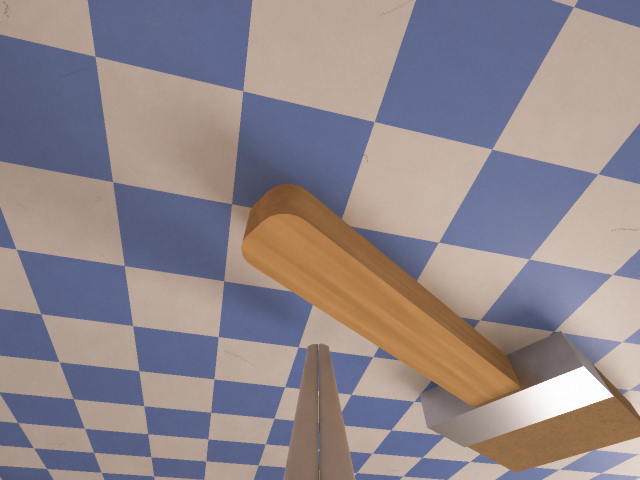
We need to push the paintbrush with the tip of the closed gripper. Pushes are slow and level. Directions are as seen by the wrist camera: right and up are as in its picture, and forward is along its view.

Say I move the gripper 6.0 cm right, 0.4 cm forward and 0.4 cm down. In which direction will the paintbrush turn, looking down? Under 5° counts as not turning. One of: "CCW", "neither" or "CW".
CW
